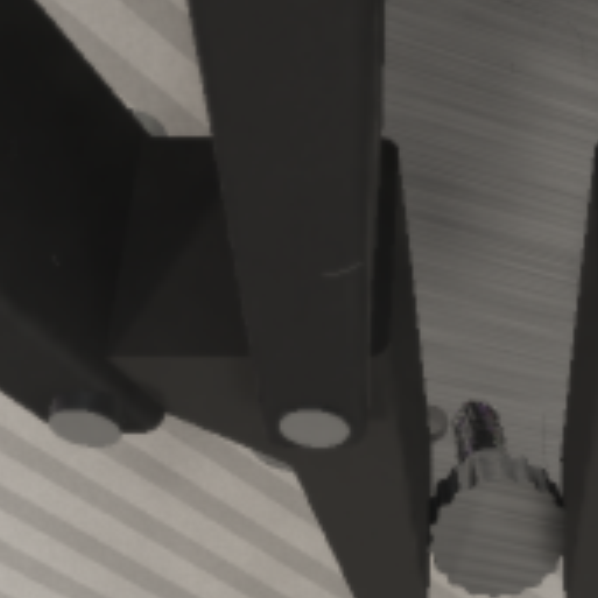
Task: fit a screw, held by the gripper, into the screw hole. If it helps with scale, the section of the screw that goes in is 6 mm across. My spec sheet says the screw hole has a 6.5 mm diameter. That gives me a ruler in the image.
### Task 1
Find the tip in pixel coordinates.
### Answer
x=475, y=421

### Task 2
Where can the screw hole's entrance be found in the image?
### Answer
x=427, y=424

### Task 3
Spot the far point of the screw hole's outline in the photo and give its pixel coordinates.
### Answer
x=431, y=443

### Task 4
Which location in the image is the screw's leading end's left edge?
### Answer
x=452, y=426

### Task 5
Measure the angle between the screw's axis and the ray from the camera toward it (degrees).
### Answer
27.3°

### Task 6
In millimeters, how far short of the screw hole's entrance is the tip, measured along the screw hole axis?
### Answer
27 mm

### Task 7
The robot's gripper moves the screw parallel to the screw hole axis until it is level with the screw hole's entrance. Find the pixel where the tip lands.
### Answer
x=450, y=329

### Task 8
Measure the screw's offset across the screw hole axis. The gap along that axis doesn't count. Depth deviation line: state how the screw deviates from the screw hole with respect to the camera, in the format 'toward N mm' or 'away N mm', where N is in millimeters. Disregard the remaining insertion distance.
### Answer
toward 14 mm

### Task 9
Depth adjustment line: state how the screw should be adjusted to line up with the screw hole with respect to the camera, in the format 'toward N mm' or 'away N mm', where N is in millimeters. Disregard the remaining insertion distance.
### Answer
away 14 mm

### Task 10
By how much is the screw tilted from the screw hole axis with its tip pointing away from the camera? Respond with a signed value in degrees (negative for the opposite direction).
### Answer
+1.4

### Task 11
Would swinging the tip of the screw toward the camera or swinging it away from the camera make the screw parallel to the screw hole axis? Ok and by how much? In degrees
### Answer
Toward, 1.4°
